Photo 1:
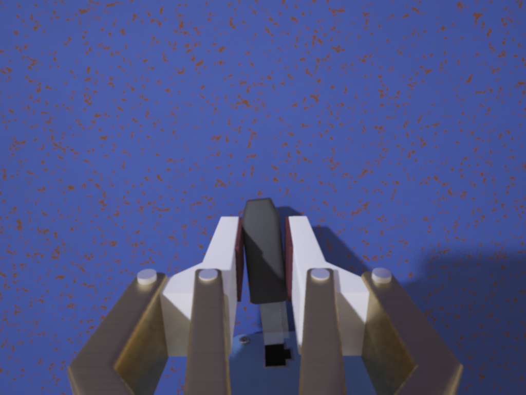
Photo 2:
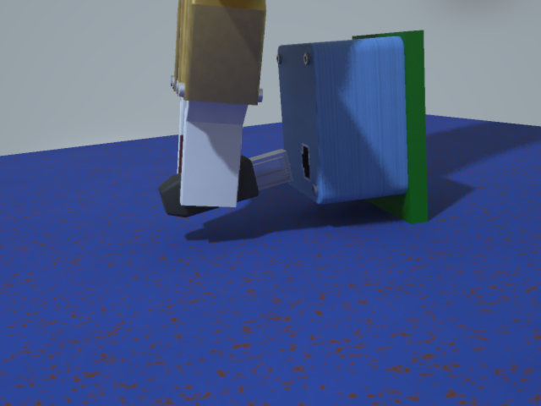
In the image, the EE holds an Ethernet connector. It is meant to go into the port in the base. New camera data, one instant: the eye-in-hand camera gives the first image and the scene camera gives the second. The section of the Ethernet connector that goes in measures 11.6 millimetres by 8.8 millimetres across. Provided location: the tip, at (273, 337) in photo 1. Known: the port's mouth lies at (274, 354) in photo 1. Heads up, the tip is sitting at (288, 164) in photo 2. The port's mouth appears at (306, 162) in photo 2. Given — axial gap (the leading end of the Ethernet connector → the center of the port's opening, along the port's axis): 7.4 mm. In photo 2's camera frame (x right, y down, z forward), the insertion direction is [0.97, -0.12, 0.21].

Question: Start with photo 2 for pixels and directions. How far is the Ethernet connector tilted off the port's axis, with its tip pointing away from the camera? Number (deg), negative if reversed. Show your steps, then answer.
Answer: If it were straight, the Ethernet connector would be seen about 76° from end-on
It's seen about 75° from end-on
Its rear end leans 76 - 75 = 1° nearer to the camera, so its tip points further from the camera
Answer: 1
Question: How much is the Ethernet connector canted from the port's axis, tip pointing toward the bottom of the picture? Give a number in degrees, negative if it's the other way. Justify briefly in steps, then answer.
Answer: Tip at (288, 164)
30 mm back along its center line: (213, 186)
If it were straight, that would be at (210, 173)
The difference has a component of 13.2 px toward the bottom of the picture
At about 2.68 px/mm, that's 13.2 / 2.68 = 4.9 mm
Its rear end leans asin(4.9 / 30) = 9° that way, so its tip points toward the top of the picture
Answer: -9
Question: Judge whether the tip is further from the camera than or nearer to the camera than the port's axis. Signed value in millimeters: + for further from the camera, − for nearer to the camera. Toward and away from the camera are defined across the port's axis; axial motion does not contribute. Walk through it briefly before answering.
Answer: Photo 2: tip at (288, 164), port at (306, 162)
Photo 1: tip at (273, 337), port at (274, 354)
Let g be the gap along the axis, d the offset away from photo 2's camera, and s the offset downward in photo 2
s ≈ -0.1 mm
In photo 2 it looks 7.1 mm out along the axis: 0.96 g + 0.27 d = 7.1
In photo 1 it looks 0.0 mm across the axis (right is positive): 0.98 d - 0.18 s = 0.0
Solving: g = 7.4 mm, d = 0.0 mm
Answer: 0.0
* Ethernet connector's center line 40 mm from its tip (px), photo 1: (261, 226)
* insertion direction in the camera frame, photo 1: [0.06, 0.97, 0.22]
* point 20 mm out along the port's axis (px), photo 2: (256, 168)
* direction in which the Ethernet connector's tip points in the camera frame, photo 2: [0.93, -0.29, 0.22]
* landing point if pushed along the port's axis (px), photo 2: (306, 162)
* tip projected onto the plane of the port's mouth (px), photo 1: (274, 355)
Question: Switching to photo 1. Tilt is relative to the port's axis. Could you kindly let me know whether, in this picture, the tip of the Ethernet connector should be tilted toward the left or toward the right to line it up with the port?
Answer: The tip should be tilted toward the left.
